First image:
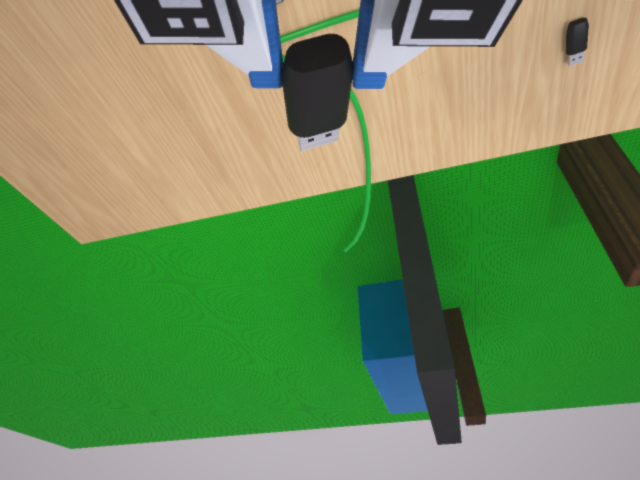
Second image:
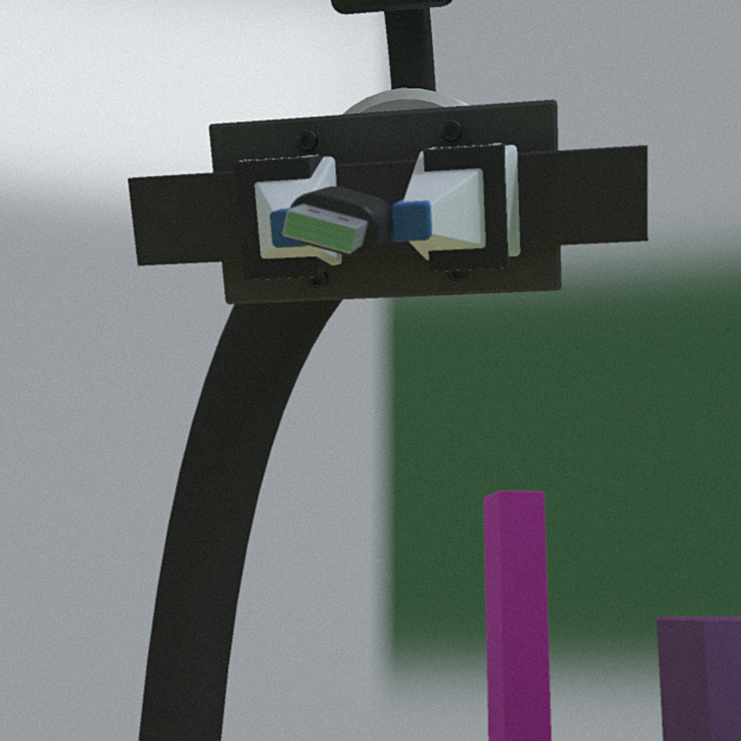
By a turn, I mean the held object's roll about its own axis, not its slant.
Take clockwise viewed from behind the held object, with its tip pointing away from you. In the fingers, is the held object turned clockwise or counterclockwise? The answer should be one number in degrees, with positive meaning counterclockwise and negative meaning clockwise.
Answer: +17.7

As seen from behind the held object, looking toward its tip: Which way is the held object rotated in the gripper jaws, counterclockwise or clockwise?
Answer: Counterclockwise

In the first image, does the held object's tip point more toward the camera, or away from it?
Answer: Away

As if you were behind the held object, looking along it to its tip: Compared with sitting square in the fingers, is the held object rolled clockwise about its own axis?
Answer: No

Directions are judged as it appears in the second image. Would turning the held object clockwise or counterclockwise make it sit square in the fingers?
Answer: Counterclockwise
